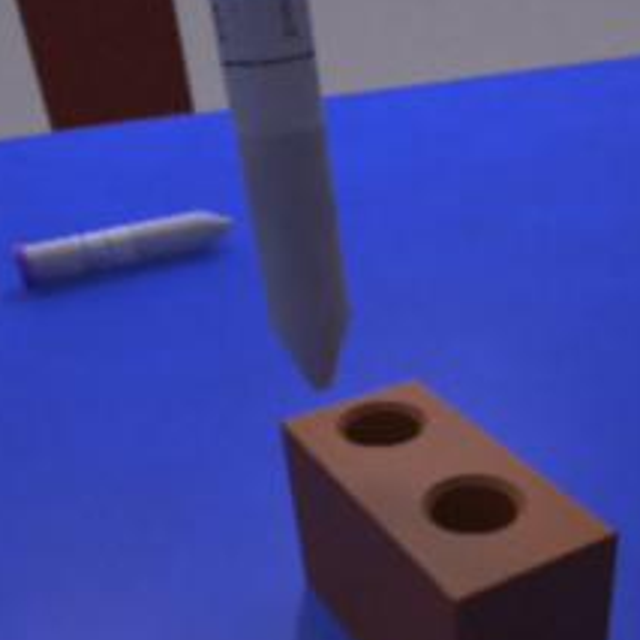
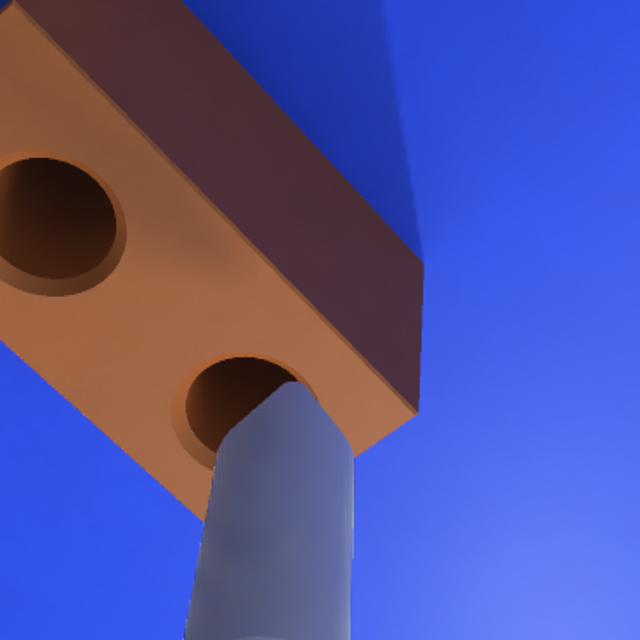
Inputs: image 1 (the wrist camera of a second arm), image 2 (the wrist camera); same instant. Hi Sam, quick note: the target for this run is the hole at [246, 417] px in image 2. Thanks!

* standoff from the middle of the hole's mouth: 1.84 cm
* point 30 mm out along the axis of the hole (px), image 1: [372, 313]
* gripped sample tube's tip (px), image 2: [293, 394]
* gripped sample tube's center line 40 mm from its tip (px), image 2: [272, 589]
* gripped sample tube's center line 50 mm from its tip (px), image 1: [285, 162]
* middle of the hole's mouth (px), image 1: [381, 423]
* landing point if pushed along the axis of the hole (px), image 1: [329, 453]
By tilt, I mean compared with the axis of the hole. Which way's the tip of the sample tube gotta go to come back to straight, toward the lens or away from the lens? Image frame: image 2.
Away
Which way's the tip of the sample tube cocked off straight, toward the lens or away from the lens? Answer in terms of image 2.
Toward
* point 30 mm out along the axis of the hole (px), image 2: [216, 534]
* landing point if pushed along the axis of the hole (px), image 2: [305, 331]
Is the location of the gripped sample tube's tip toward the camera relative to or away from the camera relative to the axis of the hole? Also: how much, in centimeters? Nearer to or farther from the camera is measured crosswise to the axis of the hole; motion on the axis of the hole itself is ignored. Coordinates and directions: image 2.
toward, 1.79 cm
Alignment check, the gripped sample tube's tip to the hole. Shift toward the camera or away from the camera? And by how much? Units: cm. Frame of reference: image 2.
away, 1.79 cm
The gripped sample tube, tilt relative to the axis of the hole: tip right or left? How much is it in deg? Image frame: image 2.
left, 3°
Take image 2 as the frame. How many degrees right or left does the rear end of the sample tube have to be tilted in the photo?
3° left.
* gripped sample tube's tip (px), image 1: [321, 387]
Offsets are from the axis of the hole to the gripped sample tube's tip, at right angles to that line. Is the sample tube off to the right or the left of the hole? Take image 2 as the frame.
It's off to the right.
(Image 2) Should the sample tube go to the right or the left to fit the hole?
It should go to the left.
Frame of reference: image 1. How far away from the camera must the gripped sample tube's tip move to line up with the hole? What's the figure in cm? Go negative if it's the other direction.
1.26
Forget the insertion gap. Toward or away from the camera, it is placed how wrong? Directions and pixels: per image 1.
Too much toward the camera
